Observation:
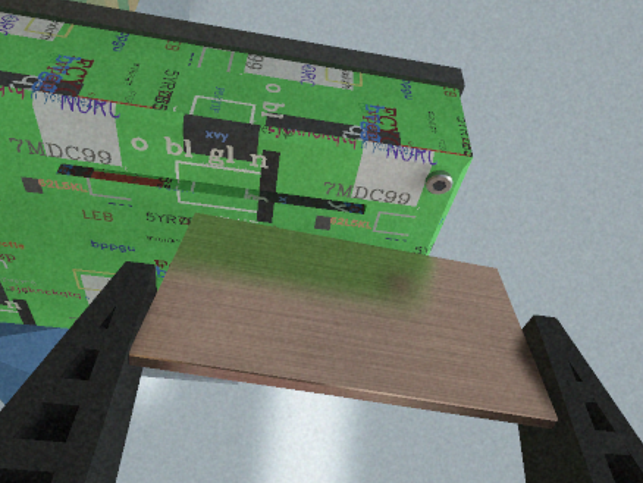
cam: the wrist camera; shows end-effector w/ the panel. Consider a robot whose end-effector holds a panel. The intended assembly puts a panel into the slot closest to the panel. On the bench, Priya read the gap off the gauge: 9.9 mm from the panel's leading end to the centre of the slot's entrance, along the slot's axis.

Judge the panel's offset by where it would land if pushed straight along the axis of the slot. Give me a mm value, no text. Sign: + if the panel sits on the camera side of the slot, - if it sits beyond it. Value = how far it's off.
-1

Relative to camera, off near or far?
Far

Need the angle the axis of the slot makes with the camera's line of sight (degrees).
44.2

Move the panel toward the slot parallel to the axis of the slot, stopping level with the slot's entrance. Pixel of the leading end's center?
(349, 210)

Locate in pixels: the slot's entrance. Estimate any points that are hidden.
(215, 189)

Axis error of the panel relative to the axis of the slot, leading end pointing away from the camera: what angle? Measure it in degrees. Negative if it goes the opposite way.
16.8

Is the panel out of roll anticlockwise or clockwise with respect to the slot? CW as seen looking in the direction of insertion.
clockwise

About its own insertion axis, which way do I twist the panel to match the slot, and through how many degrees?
Counterclockwise, through 1.7 degrees.

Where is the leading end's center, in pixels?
(349, 245)

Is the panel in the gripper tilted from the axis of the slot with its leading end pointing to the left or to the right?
right
